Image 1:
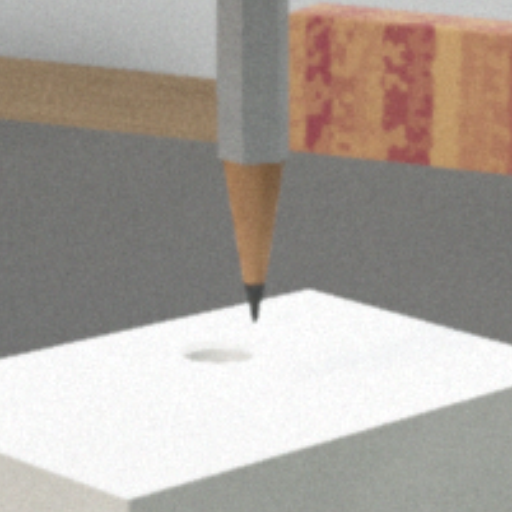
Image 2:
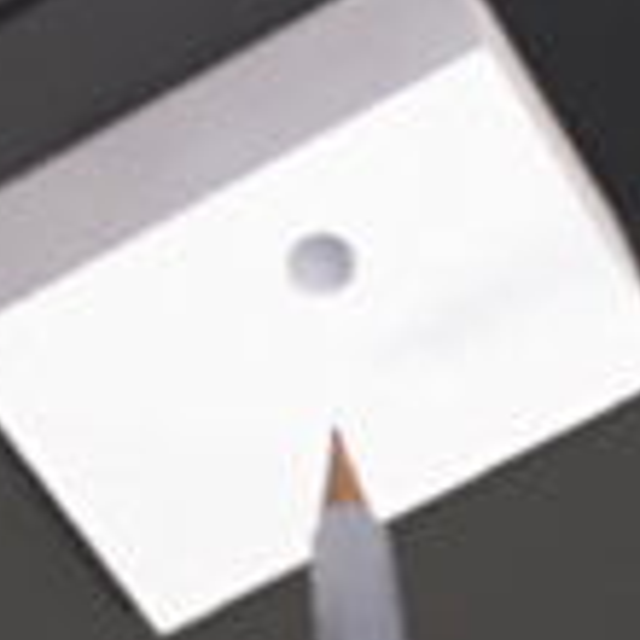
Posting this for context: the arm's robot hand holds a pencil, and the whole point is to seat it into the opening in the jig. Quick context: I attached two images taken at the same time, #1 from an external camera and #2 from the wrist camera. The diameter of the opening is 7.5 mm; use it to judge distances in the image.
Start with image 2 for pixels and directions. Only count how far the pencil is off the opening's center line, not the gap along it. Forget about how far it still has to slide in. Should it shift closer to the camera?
Yes
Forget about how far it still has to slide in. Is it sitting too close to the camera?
No
